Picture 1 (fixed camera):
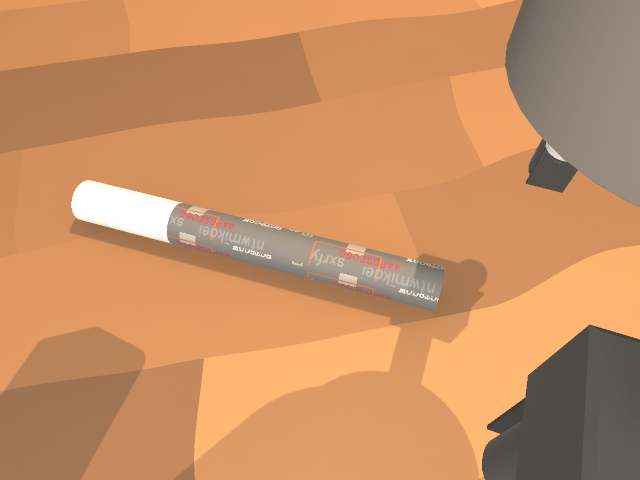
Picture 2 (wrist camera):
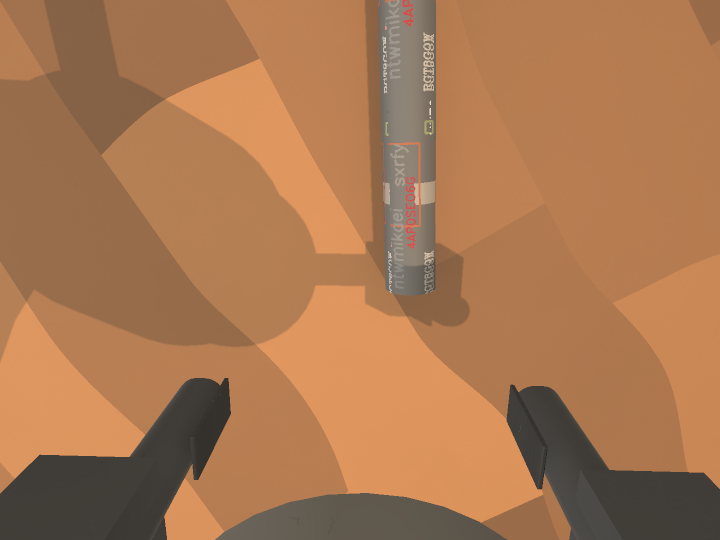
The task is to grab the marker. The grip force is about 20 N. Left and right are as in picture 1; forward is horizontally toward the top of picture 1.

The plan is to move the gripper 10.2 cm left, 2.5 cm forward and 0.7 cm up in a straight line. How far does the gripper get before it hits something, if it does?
All the way
